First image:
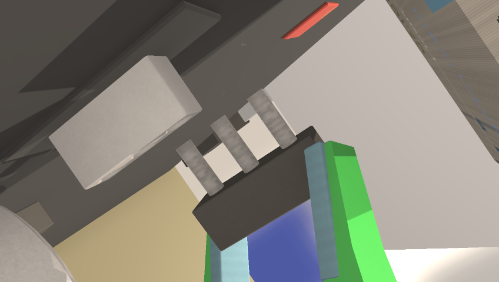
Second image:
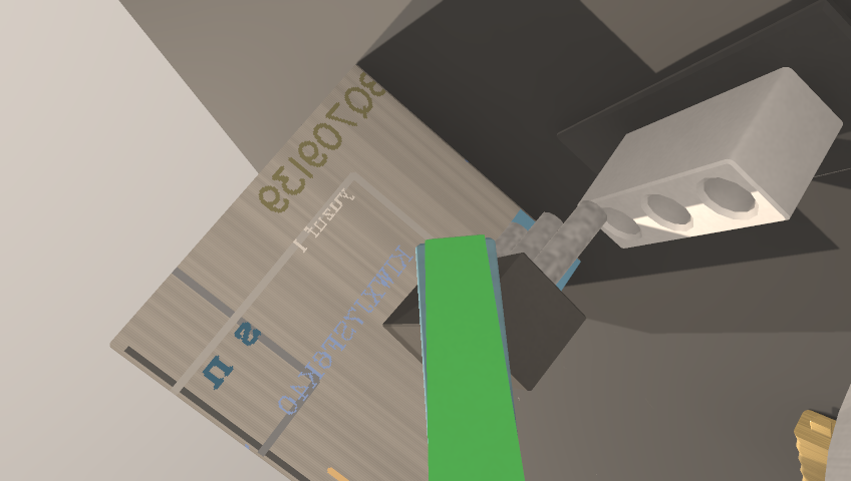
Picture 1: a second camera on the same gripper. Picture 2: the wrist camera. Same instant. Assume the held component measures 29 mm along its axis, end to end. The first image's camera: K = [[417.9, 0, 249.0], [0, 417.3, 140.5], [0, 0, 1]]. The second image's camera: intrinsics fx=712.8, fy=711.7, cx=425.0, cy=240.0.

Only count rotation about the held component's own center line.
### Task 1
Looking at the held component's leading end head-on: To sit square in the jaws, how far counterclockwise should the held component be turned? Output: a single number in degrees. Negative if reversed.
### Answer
-30
